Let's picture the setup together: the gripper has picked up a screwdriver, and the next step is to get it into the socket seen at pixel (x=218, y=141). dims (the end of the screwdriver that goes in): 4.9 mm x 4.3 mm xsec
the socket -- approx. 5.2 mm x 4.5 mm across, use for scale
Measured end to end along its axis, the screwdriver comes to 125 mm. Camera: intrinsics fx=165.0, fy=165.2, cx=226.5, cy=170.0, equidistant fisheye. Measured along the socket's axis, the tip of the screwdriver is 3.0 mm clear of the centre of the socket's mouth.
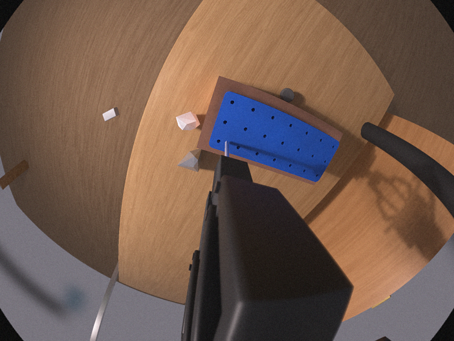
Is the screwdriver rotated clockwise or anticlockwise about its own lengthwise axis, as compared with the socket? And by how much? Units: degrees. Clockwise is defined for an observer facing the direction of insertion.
Can't tell exactly from this view: somewhere between 53° clockwise and 13° anticlockwise. A closer look or another angle would help.

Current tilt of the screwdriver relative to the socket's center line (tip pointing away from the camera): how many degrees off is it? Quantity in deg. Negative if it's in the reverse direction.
2

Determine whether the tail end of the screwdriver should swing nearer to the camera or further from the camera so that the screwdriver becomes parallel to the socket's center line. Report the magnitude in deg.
Further, 2°

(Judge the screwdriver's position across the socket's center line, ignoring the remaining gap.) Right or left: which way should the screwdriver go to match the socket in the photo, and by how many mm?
Left, 11 mm

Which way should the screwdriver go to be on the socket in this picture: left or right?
left

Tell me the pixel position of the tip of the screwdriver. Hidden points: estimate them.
(226, 142)

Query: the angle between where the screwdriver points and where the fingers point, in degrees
2°

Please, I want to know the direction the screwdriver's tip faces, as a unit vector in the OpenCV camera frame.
[0.00, -0.46, 0.89]

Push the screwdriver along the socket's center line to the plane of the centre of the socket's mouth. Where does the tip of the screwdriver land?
(226, 141)

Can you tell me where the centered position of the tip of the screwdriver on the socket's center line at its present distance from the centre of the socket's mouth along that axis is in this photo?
(218, 142)
